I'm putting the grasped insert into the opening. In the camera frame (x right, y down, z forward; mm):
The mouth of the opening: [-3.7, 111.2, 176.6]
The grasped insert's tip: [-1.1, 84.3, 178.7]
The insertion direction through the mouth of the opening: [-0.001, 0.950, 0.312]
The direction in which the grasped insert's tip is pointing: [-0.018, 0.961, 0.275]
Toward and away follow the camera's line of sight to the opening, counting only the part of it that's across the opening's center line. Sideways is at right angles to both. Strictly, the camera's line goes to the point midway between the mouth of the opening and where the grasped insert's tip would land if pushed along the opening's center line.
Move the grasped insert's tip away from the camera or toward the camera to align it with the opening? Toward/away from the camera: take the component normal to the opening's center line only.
toward
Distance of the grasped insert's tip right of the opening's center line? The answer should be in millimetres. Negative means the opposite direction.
3
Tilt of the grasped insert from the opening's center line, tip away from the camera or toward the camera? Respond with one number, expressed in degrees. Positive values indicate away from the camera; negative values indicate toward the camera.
-2
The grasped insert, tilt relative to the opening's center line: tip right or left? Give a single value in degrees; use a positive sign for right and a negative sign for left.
-1
